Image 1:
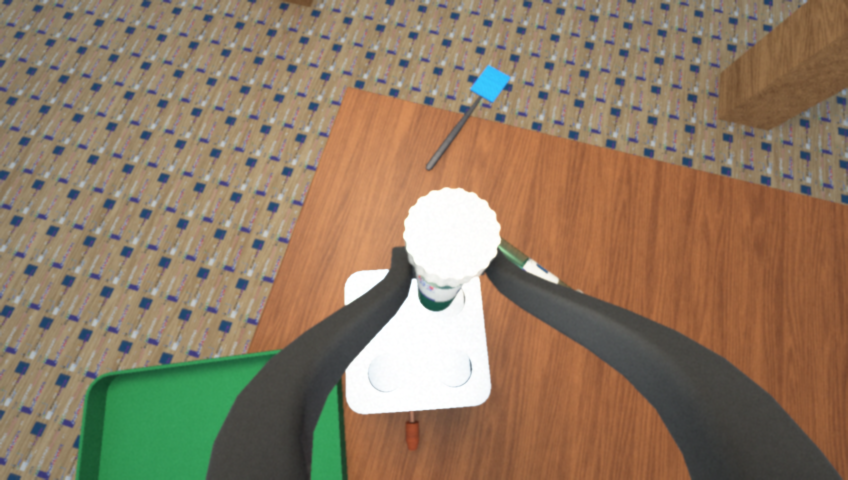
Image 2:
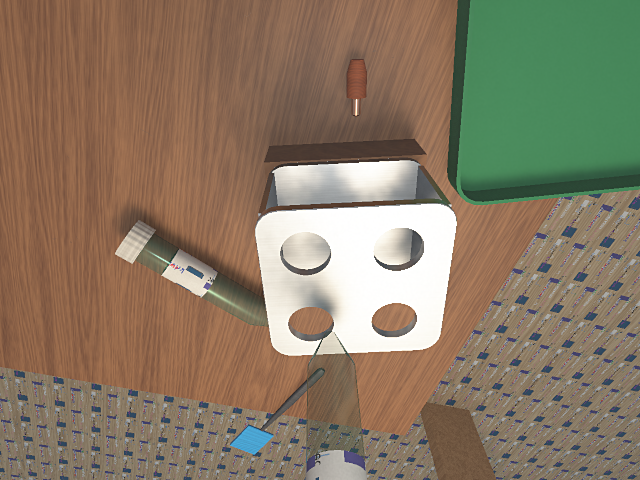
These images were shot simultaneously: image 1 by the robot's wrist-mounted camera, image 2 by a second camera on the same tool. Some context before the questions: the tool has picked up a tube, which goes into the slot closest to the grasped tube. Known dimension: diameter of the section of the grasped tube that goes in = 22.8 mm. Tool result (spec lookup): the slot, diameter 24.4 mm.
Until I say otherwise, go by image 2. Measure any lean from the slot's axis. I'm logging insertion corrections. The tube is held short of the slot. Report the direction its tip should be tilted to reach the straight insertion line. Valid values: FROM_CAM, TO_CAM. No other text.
FROM_CAM

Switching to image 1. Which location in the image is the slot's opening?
(448, 298)

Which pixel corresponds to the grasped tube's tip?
(434, 298)

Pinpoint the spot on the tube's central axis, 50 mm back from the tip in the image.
(438, 283)

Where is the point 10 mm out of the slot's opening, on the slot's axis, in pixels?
(449, 297)

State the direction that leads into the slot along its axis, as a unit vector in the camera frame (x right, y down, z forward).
[0.00, 0.25, 0.97]

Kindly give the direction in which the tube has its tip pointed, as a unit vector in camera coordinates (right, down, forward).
[-0.01, 0.33, 0.94]

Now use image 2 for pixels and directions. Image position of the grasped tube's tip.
(329, 334)

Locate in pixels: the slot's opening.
(311, 324)

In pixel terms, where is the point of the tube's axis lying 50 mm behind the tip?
(334, 428)

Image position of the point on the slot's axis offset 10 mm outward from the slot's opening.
(310, 338)

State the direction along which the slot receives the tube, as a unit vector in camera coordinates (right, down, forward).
[-0.02, -0.50, 0.86]

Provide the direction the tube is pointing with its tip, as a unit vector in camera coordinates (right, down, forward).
[-0.01, -0.57, 0.82]

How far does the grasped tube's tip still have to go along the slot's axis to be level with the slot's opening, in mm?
7 mm

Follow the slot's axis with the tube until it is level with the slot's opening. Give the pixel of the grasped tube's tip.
(329, 324)

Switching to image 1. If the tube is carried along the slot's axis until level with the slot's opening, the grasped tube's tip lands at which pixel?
(433, 298)
